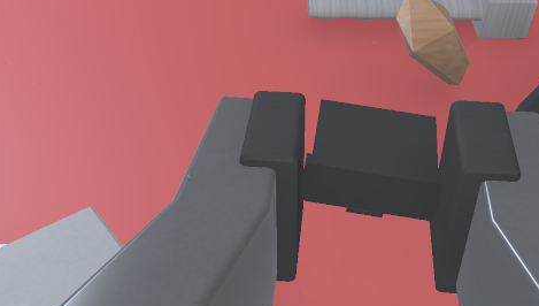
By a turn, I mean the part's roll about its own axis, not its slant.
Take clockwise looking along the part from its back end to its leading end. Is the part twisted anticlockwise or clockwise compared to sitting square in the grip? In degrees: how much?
clockwise, 6°
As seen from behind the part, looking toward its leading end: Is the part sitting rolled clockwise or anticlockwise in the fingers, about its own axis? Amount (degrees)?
clockwise, 6°
